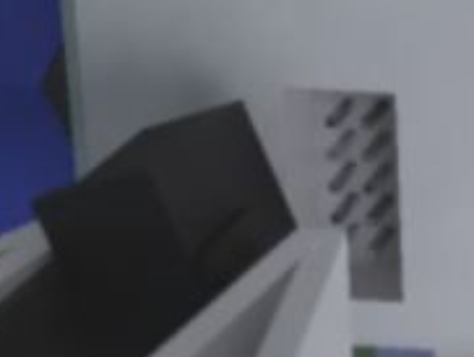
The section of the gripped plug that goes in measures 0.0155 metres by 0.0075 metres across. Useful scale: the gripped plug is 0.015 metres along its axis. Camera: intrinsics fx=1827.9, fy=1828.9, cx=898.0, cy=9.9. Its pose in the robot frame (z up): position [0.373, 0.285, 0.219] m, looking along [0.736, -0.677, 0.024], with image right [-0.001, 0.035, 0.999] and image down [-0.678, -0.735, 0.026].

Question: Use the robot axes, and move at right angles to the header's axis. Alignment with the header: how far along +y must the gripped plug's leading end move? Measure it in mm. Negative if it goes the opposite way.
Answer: 0.1

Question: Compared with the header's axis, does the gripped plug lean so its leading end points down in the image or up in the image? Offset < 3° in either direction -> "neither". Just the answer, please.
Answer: neither

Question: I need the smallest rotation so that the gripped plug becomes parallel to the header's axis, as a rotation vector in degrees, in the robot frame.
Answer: [0, 0, -1]

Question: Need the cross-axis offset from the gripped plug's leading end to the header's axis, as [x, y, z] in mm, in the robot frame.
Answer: [-0.3, 0.1, 6.1]

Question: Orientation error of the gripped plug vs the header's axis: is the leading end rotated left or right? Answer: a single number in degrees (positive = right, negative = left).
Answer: 0

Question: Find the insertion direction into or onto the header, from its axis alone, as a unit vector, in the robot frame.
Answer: [0.90, -0.44, 0.06]

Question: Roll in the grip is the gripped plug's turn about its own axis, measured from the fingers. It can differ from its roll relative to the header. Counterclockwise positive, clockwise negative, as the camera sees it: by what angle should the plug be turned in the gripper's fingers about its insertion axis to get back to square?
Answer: -20°

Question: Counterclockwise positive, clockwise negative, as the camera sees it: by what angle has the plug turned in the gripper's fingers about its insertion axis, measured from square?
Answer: 20°

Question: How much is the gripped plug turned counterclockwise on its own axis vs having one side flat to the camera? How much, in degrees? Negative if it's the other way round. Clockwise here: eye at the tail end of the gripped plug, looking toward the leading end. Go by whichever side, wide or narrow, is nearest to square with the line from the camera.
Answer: -27

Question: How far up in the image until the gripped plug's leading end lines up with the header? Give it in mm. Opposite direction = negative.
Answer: -0.2

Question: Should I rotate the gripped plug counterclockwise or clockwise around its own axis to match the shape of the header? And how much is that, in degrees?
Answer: 20° clockwise

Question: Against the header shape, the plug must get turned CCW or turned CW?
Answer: CW

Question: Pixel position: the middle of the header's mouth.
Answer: (343, 196)

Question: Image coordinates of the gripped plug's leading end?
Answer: (239, 212)

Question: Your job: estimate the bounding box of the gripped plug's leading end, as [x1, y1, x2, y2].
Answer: [144, 97, 331, 323]

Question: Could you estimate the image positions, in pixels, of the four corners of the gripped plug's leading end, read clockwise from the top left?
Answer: (144, 126), (243, 97), (331, 296), (234, 323)

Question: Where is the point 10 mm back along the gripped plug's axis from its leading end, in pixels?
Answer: (179, 274)

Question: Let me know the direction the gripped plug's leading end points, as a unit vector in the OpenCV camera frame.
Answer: [0.04, -0.29, 0.96]

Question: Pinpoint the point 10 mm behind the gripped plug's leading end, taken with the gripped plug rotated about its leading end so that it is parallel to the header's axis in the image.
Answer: (178, 273)

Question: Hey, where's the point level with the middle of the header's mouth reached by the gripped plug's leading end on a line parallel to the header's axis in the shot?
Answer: (259, 192)

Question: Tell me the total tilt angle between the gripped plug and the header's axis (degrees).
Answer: 1
